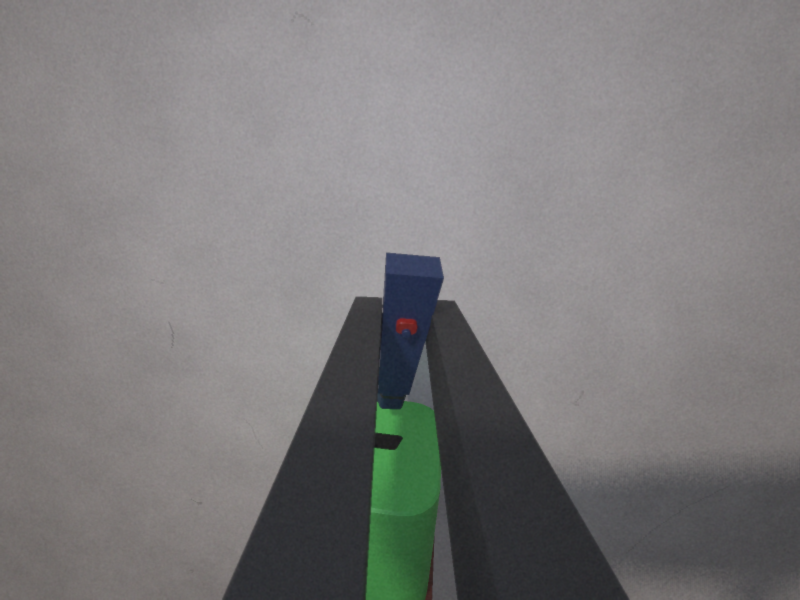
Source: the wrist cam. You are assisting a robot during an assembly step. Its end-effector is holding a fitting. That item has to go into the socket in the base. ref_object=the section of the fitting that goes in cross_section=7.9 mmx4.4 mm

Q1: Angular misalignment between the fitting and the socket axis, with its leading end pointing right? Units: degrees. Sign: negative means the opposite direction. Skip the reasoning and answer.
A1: -4
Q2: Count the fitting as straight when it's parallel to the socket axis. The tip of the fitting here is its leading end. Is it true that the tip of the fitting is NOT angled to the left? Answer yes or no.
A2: no
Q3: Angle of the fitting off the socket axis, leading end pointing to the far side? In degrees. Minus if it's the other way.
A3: 14
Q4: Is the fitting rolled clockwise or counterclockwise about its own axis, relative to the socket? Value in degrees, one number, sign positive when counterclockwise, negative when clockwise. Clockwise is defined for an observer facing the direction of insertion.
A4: 9
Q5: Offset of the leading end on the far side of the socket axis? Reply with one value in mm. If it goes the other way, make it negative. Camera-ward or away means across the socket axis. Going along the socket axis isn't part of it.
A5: 6.2
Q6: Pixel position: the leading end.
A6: (390, 402)
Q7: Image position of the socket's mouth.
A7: (384, 441)
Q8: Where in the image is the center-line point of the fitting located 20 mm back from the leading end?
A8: (400, 347)
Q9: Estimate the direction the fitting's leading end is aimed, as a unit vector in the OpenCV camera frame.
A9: [-0.12, 0.78, 0.61]
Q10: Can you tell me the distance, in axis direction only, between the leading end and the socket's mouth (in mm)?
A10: 7.1 mm
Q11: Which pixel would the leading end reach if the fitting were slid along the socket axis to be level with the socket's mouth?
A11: (389, 424)
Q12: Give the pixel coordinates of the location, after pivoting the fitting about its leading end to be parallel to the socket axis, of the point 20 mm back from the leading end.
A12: (394, 334)
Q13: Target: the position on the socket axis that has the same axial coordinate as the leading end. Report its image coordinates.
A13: (385, 418)
